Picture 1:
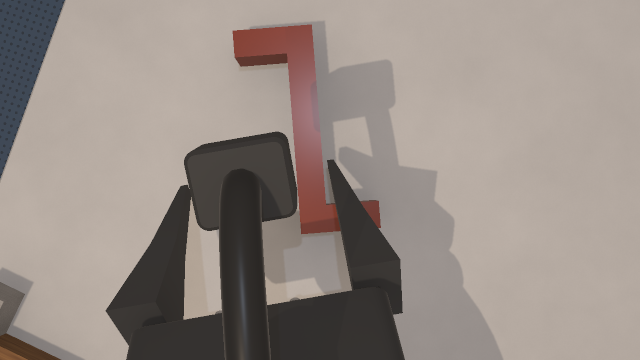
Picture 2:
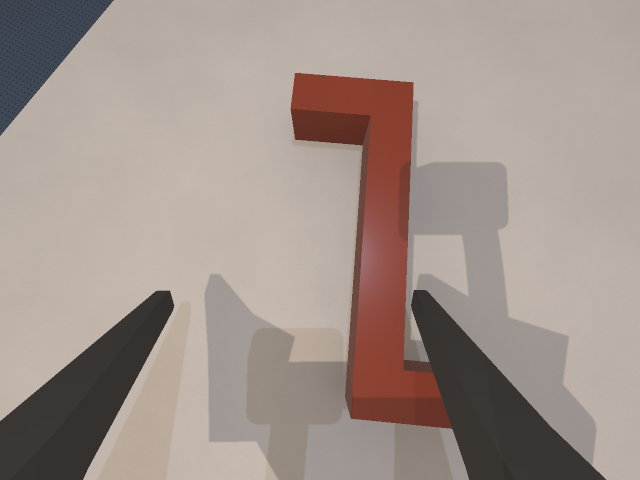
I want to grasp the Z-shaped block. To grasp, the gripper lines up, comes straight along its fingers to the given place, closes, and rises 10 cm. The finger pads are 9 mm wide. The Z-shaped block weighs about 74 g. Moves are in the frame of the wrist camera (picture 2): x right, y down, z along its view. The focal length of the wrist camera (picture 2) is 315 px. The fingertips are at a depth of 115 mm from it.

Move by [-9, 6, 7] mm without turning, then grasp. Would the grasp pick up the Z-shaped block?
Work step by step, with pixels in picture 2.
Open fingertips: [157, 310] and [384, 310]
Their height above the table: 15 mm
Way in: a finger hits the Z-shaped block at [400, 346].
Answer: No
